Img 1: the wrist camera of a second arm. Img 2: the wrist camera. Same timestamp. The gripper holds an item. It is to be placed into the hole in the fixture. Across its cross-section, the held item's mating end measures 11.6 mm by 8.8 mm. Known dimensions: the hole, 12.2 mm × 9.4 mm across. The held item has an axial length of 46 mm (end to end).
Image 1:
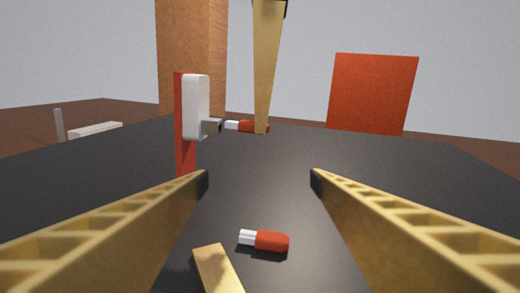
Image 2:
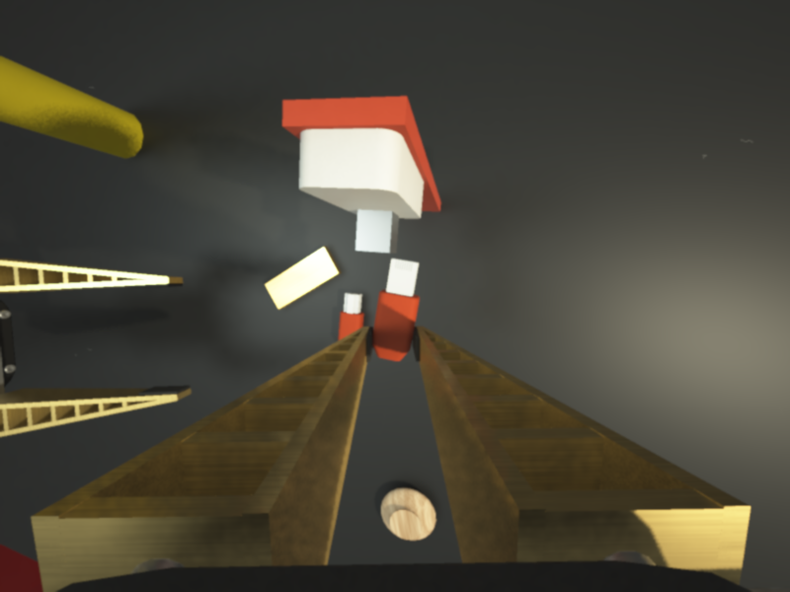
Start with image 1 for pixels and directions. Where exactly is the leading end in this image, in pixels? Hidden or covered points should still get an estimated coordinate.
(226, 123)
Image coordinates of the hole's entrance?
(220, 127)
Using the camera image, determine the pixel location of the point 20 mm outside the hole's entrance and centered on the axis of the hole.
(239, 129)
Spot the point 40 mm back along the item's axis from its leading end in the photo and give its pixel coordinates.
(263, 128)
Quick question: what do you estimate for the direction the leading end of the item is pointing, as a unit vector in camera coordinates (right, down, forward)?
[-0.97, -0.13, 0.19]
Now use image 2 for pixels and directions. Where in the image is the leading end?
(405, 260)
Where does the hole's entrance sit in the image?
(376, 251)
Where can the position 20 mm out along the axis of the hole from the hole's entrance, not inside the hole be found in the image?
(374, 295)
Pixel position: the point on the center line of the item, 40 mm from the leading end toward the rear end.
(391, 345)
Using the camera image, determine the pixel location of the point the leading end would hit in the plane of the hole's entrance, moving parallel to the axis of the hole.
(405, 253)
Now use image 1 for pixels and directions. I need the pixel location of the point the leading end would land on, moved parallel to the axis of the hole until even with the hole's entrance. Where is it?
(223, 123)
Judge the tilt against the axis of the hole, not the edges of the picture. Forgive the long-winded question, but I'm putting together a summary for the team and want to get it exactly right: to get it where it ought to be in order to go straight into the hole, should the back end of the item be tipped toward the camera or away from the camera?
Away
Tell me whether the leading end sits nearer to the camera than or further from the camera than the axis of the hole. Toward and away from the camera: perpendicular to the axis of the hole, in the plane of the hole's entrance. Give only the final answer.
Further
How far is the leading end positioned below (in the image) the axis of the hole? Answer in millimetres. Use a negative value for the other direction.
-4
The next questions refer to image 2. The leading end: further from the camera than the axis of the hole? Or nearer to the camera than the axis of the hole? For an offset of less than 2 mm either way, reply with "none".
Nearer
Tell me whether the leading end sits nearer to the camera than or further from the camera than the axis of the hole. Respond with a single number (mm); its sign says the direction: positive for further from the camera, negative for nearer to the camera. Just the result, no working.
-4
